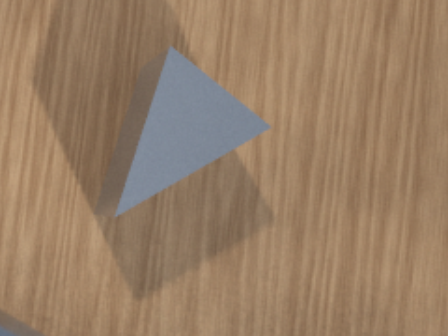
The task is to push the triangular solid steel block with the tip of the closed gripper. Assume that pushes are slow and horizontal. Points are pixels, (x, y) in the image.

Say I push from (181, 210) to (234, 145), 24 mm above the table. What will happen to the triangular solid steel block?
It slides, and turns counterclockwise by about 10° (seen from above).
